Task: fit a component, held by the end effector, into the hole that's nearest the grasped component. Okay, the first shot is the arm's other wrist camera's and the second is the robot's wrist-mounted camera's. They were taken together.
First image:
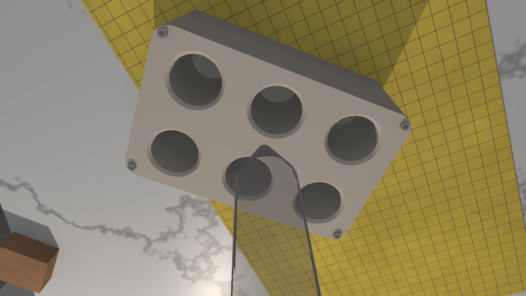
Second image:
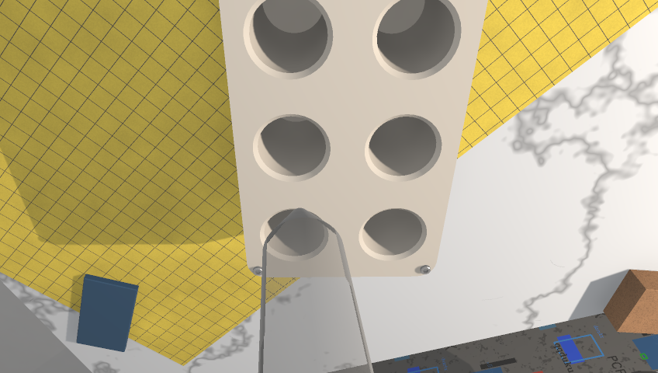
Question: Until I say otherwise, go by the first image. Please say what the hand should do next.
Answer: Tilt the component's rear end 6° left and 6° closer to the camera, pivoting on its tip. Shift the component 4.8 mm right and 3.1 mm closer to the camera. Then push it straight in.
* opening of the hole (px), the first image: (276, 112)
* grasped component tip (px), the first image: (264, 150)
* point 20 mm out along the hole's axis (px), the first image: (275, 125)
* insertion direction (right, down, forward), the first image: [0.05, -0.46, 0.89]
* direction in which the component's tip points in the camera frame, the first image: [-0.04, -0.55, 0.83]
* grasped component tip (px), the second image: (299, 215)
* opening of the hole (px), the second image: (291, 149)
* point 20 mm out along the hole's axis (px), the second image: (290, 173)
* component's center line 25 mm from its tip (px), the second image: (303, 254)
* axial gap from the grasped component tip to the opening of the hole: 43.1 mm
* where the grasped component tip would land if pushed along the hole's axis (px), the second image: (301, 156)
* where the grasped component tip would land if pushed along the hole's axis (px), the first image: (267, 116)
